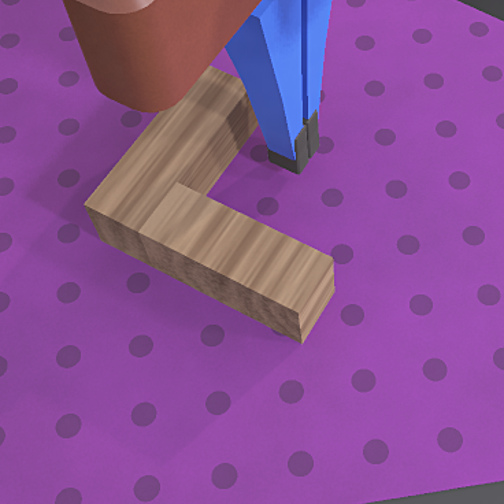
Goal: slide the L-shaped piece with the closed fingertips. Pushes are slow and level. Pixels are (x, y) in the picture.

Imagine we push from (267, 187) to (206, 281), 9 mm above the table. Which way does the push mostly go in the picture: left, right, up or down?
down

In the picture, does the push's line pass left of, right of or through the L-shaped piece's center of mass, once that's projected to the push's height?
Right of it

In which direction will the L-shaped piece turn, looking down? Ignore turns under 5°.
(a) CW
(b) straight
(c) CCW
a
